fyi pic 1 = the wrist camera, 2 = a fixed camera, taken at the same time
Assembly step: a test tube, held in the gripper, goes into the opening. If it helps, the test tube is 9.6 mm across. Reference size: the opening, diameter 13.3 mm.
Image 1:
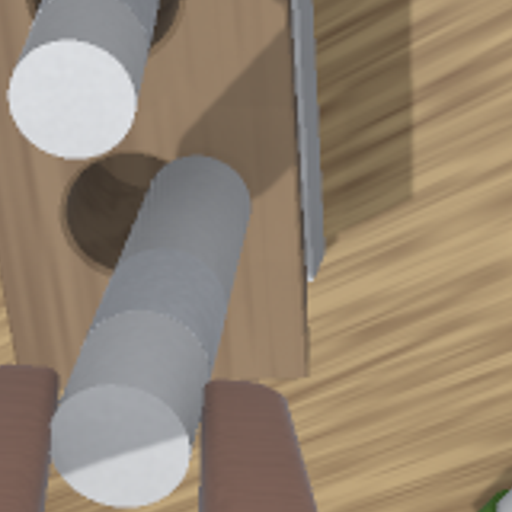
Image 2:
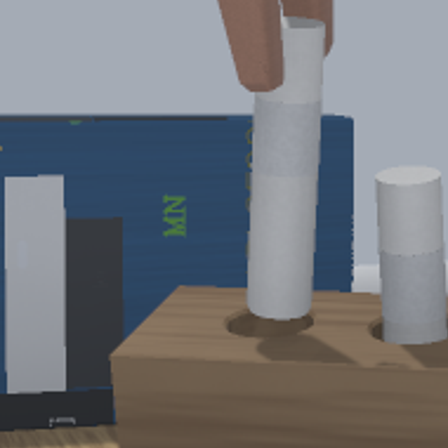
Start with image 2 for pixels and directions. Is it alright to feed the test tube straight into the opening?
Not yet. Swing the test tube's back end 6.2° to the left and 2.1° nearer to the camera, pivoting on its tip. Move the test tube 1.4 mm to the left and 7.8 mm further from the camera. Then push it straight in.
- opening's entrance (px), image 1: [133, 217]
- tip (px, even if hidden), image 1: [200, 200]
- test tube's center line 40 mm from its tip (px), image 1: [125, 425]
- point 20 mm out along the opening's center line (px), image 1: [112, 329]
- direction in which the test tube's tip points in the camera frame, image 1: [0.13, -0.45, 0.88]
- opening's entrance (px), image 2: [270, 320]
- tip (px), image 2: [278, 310]
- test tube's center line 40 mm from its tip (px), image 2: [290, 41]
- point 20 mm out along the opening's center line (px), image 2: [261, 194]
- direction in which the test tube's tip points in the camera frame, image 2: [-0.06, 0.96, 0.28]
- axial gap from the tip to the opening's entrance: 4.5 mm
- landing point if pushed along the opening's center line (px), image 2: [280, 338]
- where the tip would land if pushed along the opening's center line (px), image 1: [202, 178]
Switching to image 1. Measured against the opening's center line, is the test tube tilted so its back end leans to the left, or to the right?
left
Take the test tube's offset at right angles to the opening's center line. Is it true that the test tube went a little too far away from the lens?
No
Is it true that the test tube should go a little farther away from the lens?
Yes
